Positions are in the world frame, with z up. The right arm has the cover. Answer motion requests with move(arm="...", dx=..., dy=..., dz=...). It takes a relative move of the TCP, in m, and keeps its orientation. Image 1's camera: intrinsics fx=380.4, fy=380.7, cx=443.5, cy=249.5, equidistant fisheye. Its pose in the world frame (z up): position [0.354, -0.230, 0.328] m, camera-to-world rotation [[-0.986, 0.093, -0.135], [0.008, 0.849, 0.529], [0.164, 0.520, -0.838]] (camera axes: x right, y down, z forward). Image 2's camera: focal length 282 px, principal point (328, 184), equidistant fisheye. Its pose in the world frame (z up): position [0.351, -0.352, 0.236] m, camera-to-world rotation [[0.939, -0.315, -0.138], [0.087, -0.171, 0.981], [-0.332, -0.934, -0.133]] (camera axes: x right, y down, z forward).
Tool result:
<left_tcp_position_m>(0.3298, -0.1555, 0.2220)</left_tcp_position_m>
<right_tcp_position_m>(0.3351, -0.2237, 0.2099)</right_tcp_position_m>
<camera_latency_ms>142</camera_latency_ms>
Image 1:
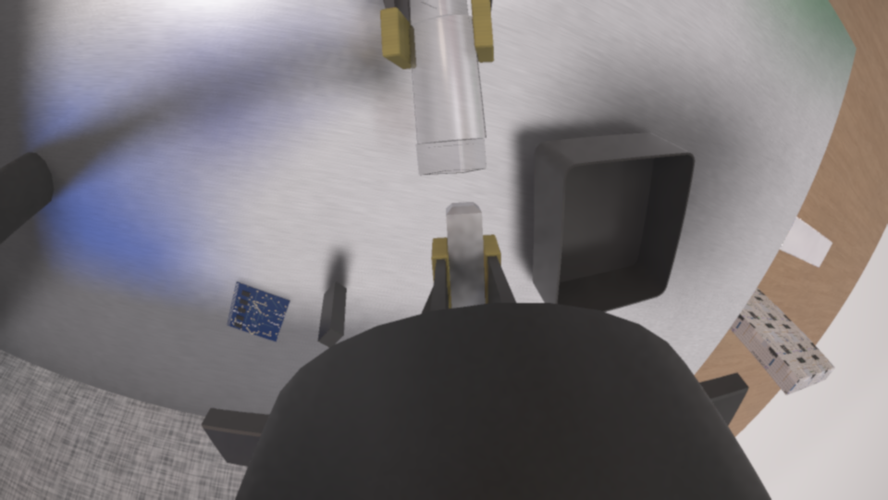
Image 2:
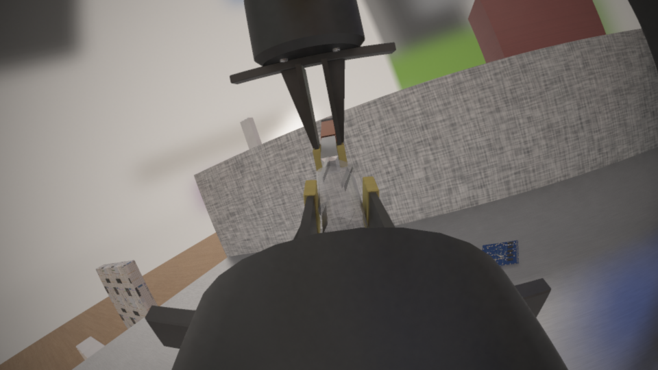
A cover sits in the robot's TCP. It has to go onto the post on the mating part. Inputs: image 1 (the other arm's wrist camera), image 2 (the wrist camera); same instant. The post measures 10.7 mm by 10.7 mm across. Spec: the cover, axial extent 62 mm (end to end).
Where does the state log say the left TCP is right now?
(0.3298, -0.1555, 0.2220)
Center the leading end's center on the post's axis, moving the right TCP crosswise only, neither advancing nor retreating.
move(arm="right", dx=-0.0022, dy=-0.0002, dz=0.0005)
